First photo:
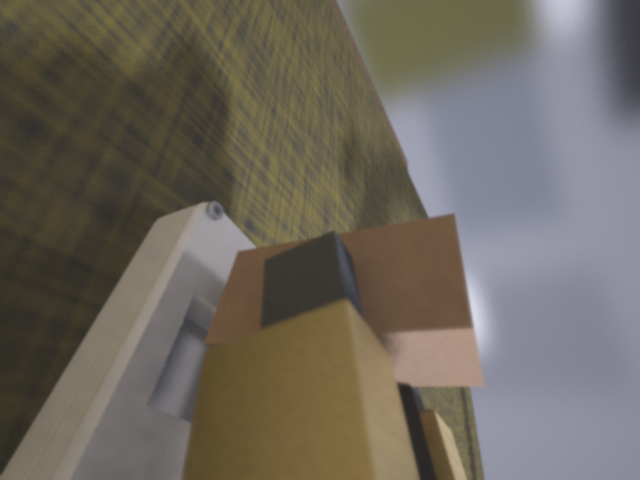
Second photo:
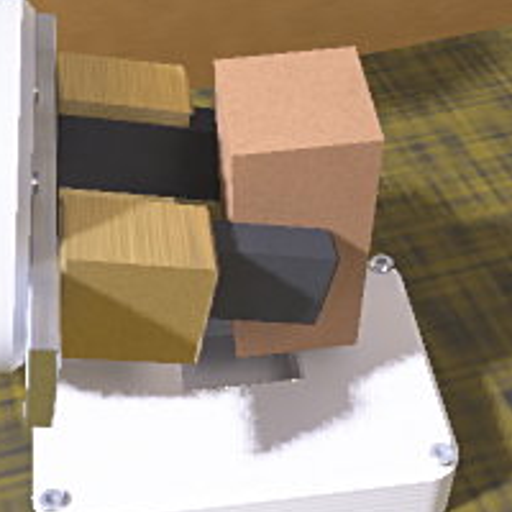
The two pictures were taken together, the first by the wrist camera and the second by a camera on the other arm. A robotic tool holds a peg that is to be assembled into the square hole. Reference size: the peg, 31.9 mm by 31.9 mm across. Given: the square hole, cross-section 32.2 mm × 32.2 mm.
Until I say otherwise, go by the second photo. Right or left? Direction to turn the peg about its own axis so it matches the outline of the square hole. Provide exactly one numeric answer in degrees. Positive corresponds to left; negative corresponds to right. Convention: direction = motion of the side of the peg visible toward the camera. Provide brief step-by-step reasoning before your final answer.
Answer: Across its tip, its midline runs from (230, 312) to (345, 299)
Matched to the square hole, that would run from (230, 312) to (345, 299)
So it's rolled about 0°
=> 0
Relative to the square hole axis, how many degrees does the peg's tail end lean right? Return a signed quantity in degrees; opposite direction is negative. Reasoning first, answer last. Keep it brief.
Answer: Tip at (288, 305)
50 mm back along its center line: (293, 160)
If it were straight, that would be at (290, 148)
The difference has a component of 2.8 px right
At about 4.33 px/mm, that's 2.8 / 4.33 = 0.6 mm
Its tail end leans asin(0.6 / 50) = 1° that way, so its tip points left
=> +1
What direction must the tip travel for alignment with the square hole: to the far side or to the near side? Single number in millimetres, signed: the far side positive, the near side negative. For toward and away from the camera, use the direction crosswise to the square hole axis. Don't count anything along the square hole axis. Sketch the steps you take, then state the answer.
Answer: The second photo: tip at (288, 305), square hole at (235, 340)
The first photo: tip at (250, 319), square hole at (212, 366)
Let g be the gap along the axis, d the offset away from the second photo's camera, and s the offset to the right in the second photo
s ≈ 14.8 mm
In the second photo it looks 8.6 mm out along the axis: 0.7 g + 0.72 d - 0.03 s = 8.6
In the first photo it looks 11.3 mm out along the axis: 0.72 g - 0.6 d + 0.36 s = 11.3
Solving: g = 10.4 mm, d = 2.5 mm
=> -2.5
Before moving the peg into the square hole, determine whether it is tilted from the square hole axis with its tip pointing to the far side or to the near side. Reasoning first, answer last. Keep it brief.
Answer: If it were straight, the peg would be seen about 46° from end-on
It's seen about 41° from end-on
Its tail end leans 46 - 41 = 5° to the near side, so its tip points to the far side
=> far side
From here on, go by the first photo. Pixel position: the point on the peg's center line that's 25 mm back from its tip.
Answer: (320, 313)
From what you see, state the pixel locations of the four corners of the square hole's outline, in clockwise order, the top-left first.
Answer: (196, 295), (255, 340), (229, 437), (150, 404)
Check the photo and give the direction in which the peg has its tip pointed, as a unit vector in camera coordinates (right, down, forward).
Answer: [-0.92, 0.16, 0.37]
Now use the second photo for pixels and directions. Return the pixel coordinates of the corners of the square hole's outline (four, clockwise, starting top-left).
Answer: (174, 306), (283, 294), (301, 376), (183, 389)
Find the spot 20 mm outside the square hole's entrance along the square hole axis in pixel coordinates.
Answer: (233, 287)
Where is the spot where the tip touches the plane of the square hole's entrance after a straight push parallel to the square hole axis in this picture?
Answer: (287, 332)
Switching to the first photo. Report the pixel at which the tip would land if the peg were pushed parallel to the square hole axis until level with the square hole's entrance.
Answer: (225, 322)
